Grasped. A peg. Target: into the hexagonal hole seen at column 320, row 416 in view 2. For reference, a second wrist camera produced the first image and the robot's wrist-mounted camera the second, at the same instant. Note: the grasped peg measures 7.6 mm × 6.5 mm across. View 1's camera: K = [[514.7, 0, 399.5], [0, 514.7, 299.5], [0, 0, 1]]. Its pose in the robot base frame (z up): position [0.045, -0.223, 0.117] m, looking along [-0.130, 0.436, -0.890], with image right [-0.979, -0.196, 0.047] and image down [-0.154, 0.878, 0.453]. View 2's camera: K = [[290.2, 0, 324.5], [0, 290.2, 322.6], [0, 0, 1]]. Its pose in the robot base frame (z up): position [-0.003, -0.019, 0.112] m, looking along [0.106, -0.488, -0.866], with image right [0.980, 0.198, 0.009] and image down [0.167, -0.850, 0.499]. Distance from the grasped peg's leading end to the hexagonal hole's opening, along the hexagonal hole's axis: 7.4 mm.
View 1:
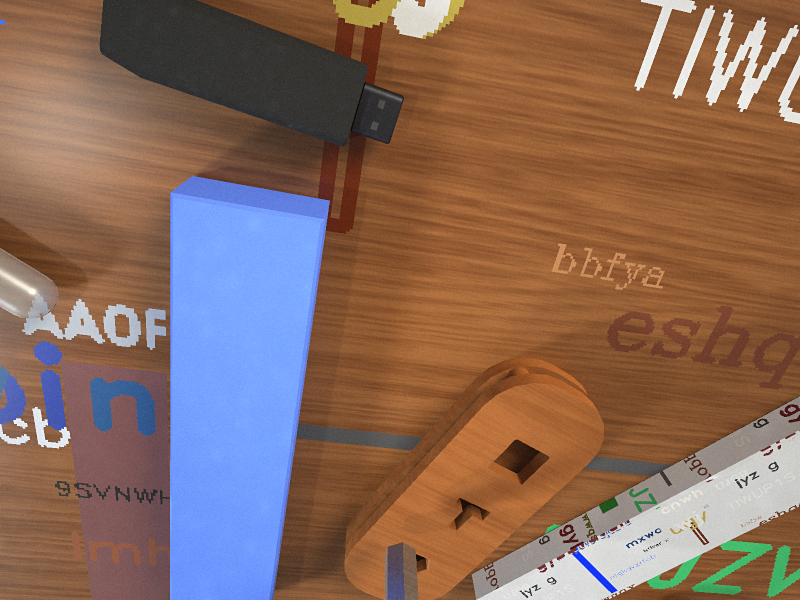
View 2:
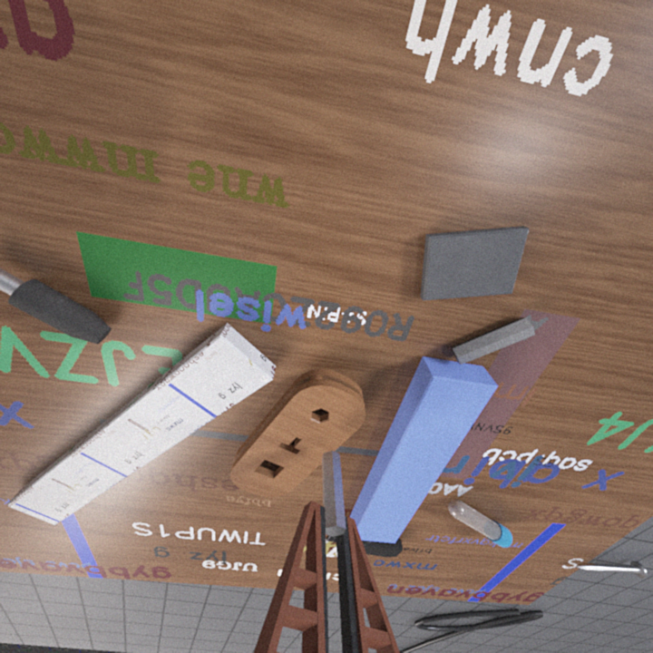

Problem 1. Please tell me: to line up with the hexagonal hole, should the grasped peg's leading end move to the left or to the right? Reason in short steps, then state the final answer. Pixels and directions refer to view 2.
Leading end at [330, 456], hexagonal hole at [320, 416]
Gap along the axis ≈ 7.4 mm
Pushed straight in, it lands at [330, 440]
Its miss has a component of 9.4 px to the right
Scale that way ≈ 2.45 px/mm
Offset = 9.4 / 2.45 = 3.8 mm
Answer: Left
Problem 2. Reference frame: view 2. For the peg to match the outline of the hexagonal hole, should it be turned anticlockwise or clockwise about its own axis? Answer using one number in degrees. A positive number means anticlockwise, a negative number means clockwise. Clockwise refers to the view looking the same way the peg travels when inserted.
+4
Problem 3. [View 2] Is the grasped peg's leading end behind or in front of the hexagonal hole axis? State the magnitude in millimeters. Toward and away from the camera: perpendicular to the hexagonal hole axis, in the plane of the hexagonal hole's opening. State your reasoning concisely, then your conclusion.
View 2: leading end at [330, 456], hexagonal hole at [320, 416]
View 1: leading end at [400, 553], hexagonal hole at [414, 565]
Let g be the gap along the axis, d the offset away from view 2's camera, and s the offset to the right in view 2
s ≈ 3.8 mm
In view 2 it looks 15.3 mm out along the axis: 0.74 g + 0.67 d - 0.01 s = 15.3
In view 1 it looks -2.6 mm out along the axis: 0.81 g - 0.58 d - 0.03 s = -2.6
Solving: g = 7.4 mm, d = 14.7 mm
Answer: Behind, 14.7 mm
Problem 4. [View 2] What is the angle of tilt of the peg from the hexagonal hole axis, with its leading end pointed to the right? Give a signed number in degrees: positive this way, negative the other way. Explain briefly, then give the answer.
Leading end at [330, 456]
20 mm back along its center line: [333, 510]
If it were straight, that would be at [332, 509]
The difference has a component of 1.4 px to the right
At about 2.95 px/mm, that's 1.4 / 2.95 = 0.5 mm
Its rear end leans asin(0.5 / 20) = 1° that way, so its leading end points to the left
Answer: -1
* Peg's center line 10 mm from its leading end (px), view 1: [401, 594]
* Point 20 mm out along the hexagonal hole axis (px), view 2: [320, 462]
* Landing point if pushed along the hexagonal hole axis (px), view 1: [398, 526]
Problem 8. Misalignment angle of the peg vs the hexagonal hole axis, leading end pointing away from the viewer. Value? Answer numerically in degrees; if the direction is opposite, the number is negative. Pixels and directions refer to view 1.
+2
